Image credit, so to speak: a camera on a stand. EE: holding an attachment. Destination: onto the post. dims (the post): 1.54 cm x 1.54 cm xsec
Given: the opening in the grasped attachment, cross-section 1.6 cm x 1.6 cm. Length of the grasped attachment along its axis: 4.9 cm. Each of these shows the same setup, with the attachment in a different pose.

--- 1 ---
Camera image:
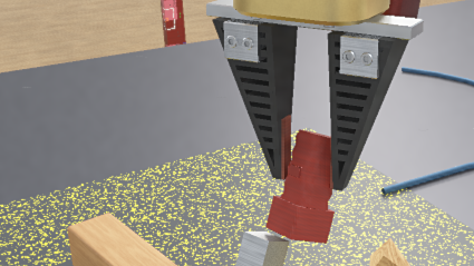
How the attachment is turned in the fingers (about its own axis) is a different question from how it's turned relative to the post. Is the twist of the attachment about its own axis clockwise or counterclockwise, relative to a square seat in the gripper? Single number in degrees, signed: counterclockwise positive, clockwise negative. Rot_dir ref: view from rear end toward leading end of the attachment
-30
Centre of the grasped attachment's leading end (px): x=296, y=235
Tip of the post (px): x=267, y=236
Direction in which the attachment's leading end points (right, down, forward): [-0.25, 0.97, 0.01]

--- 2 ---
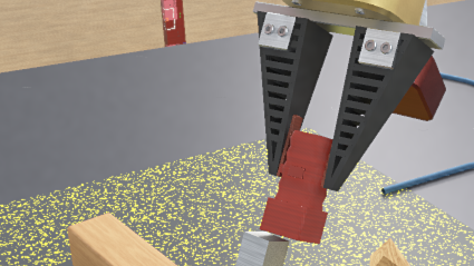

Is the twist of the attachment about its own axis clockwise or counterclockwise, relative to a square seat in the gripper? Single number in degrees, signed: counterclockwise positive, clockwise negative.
0
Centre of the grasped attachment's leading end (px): x=289, y=237
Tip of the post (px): x=267, y=236
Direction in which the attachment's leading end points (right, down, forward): [-0.25, 0.96, -0.11]

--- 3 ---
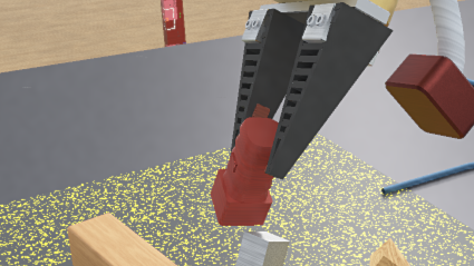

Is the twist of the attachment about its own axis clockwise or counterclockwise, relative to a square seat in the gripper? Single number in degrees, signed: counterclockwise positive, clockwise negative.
-5
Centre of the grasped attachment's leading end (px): x=236, y=208
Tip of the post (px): x=267, y=236
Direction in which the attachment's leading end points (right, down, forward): [-0.35, 0.75, 0.56]

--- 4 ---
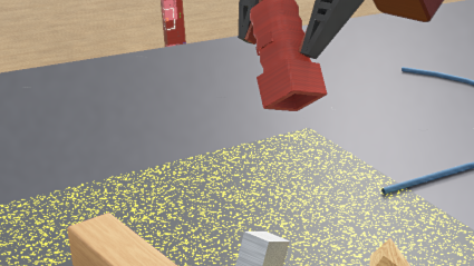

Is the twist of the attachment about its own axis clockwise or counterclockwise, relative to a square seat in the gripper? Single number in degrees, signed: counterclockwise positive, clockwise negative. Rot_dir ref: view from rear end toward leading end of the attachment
-9
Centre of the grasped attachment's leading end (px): x=295, y=101
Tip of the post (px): x=267, y=236
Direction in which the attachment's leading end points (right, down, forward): [0.24, 0.93, -0.28]

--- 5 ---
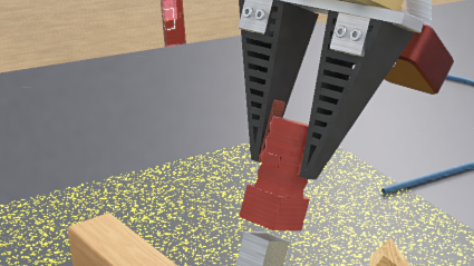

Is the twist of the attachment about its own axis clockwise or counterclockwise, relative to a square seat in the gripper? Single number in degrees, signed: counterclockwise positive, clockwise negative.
0
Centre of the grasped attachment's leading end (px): x=270, y=223
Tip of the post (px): x=267, y=236
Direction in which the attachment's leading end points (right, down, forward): [-0.25, 0.97, 0.03]

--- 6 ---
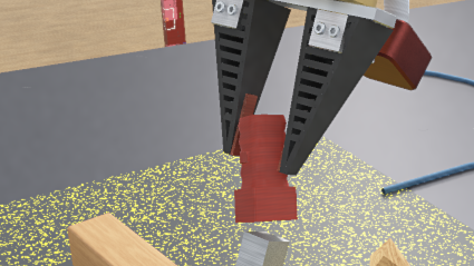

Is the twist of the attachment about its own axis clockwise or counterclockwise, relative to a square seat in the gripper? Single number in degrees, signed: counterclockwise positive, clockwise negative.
-22
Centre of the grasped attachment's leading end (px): x=266, y=221
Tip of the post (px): x=267, y=236
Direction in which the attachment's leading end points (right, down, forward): [0.05, 0.99, -0.10]

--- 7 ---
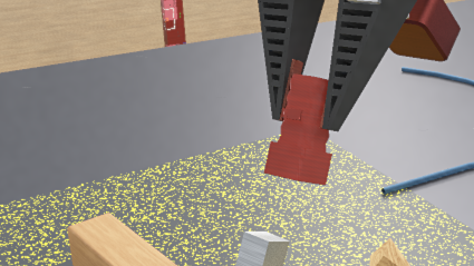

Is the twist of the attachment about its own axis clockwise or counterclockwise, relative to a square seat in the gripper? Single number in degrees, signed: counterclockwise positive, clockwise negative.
-3
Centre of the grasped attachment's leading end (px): x=294, y=179
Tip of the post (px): x=267, y=236
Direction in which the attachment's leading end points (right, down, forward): [-0.20, 0.98, -0.05]

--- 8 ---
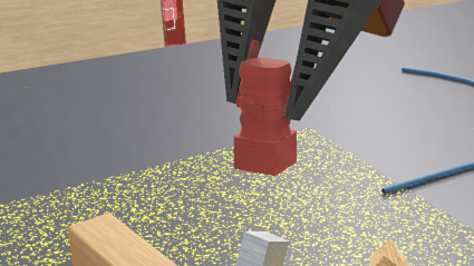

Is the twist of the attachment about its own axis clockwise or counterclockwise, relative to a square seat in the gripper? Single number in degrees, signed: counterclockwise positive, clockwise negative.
1
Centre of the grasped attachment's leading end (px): x=265, y=165
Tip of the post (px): x=267, y=236
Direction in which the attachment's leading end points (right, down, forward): [-0.03, 0.96, 0.28]
